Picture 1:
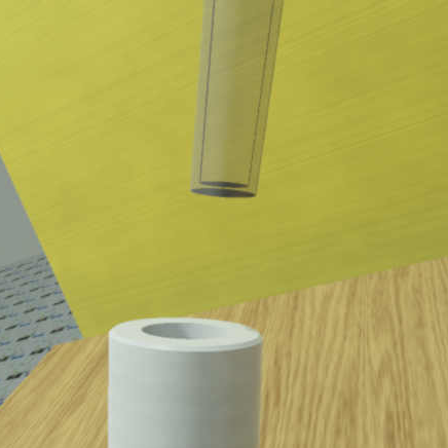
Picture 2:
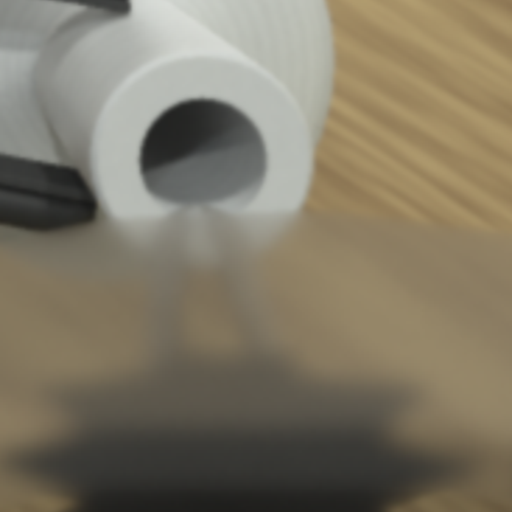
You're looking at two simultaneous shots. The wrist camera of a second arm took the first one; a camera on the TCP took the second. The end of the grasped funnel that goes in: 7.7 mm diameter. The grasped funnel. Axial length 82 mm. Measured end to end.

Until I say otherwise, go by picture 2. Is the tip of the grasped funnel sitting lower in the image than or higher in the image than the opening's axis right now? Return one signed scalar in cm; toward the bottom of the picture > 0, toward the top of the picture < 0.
0.3
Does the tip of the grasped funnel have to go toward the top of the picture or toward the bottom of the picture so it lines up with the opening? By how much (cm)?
0.3 cm up
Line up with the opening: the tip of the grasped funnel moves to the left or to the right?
right
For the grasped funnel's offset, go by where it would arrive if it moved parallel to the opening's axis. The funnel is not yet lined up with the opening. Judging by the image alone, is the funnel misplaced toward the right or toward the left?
Toward the left
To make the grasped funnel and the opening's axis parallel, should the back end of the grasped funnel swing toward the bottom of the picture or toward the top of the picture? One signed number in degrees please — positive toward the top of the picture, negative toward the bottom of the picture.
1
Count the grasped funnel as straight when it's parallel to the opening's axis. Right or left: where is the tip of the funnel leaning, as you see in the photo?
right
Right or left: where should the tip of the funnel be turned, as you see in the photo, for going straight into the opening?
left
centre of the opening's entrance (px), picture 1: (184, 330)
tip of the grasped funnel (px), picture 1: (222, 192)
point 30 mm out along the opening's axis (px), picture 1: (190, 25)
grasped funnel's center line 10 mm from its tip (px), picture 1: (234, 82)
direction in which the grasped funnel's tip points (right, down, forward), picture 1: [-0.04, 0.96, 0.28]
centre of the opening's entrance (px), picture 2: (202, 160)
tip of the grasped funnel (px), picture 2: (201, 254)
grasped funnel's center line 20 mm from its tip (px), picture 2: (216, 376)
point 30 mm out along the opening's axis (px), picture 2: (333, 300)
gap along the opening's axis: 1.4 cm
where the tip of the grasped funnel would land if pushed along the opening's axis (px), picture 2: (157, 196)
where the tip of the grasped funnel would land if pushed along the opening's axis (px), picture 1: (219, 335)
